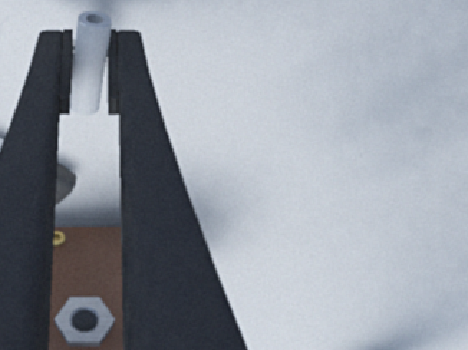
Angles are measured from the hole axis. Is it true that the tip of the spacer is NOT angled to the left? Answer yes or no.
no
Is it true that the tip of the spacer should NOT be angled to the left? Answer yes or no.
yes
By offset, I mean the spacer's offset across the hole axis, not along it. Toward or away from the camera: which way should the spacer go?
Toward the camera
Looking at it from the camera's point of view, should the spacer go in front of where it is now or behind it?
front
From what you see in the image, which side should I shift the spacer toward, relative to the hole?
The left
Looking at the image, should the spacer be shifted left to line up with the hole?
Yes
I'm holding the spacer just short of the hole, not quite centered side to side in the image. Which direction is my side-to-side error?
Rightward.
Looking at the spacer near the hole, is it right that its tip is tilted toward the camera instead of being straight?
Yes
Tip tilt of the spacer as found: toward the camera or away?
As found, the tip is tilted 7.3° toward the camera.
